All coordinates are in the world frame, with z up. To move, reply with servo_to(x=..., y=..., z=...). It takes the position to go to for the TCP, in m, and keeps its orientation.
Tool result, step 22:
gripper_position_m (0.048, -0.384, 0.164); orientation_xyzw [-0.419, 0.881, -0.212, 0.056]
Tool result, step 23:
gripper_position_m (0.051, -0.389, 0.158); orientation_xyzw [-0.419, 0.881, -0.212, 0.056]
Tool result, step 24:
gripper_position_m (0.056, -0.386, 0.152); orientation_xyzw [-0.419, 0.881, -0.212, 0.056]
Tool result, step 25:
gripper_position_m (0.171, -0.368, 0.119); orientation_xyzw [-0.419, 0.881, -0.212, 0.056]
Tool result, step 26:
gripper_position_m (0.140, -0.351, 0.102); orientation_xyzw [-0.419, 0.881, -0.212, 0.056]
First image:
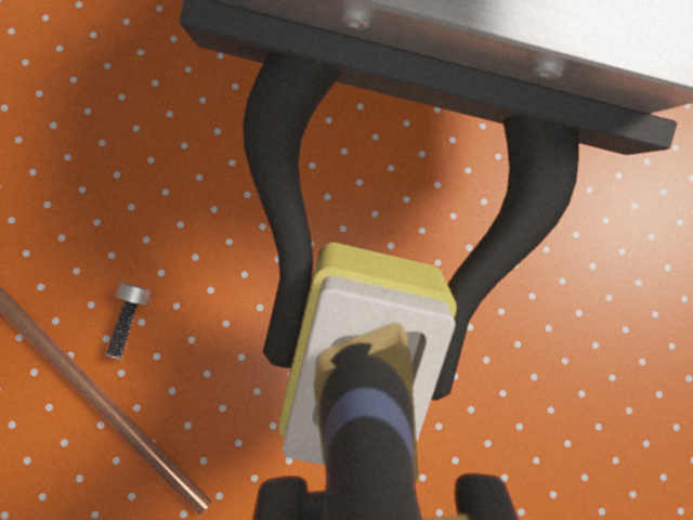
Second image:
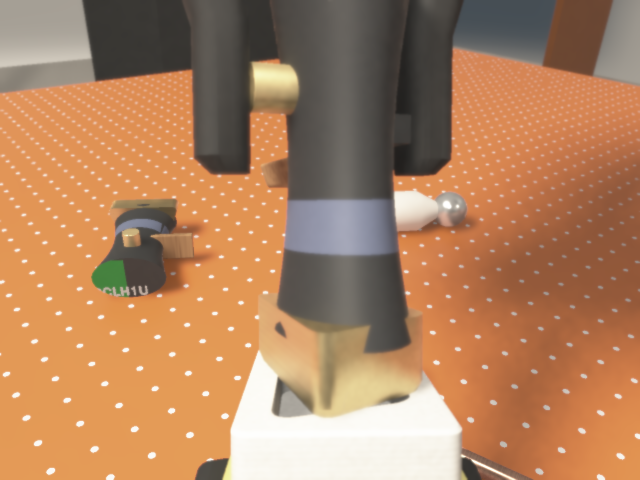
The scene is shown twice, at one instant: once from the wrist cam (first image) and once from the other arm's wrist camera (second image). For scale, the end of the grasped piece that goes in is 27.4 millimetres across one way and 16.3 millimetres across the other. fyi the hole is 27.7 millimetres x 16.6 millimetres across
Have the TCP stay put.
servo_to(x=0.140, y=-0.351, z=0.102)
